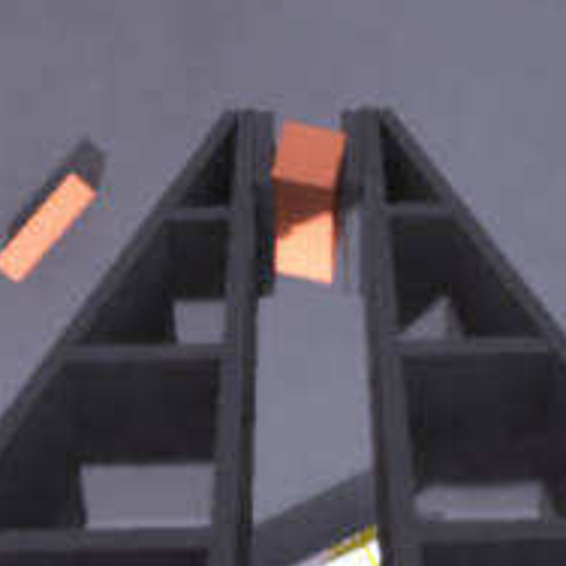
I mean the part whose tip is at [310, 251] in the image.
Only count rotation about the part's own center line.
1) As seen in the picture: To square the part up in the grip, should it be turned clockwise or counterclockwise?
Counterclockwise
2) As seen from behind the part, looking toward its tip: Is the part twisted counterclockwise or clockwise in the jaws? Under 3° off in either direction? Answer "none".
Clockwise
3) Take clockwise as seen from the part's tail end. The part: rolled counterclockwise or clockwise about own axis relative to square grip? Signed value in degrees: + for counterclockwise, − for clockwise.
-14
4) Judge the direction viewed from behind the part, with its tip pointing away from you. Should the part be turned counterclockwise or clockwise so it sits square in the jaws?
Counterclockwise
